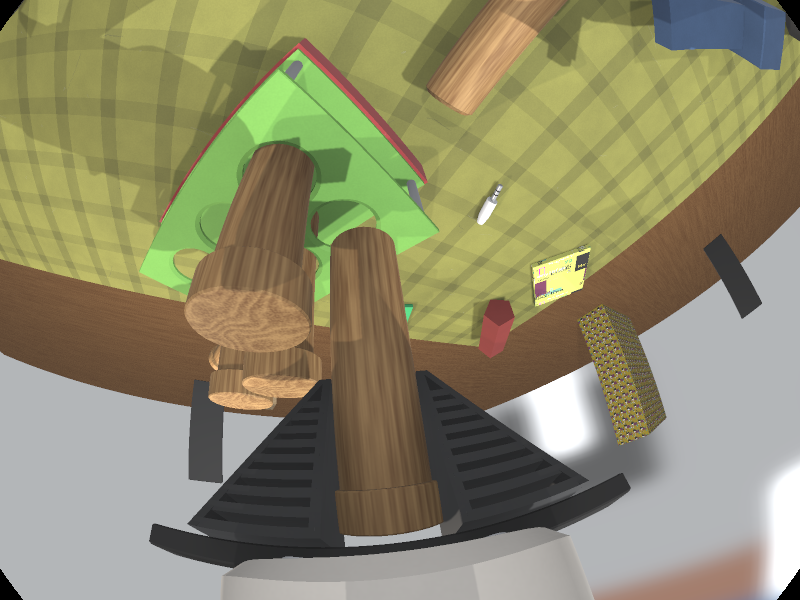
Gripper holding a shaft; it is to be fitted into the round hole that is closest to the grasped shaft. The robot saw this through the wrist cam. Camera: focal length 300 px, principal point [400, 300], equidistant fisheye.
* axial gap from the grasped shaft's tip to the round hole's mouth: 13 mm
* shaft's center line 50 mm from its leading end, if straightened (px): [371, 362]
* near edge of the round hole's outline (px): [342, 202]
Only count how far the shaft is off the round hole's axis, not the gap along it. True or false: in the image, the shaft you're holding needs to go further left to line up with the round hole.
True
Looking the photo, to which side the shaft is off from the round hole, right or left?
Right
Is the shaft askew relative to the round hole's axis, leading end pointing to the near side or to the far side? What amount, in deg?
0°
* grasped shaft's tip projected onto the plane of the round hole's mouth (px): [361, 225]
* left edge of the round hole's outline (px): [310, 230]
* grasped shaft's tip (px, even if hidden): [362, 246]
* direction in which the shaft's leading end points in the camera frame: [-0.13, -0.84, 0.53]
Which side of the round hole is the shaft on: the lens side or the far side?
the lens side
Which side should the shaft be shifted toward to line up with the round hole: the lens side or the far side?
the far side
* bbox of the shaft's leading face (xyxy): [335, 227, 389, 263]
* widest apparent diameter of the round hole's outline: 66 px
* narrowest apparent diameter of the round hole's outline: 48 px
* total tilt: 0°
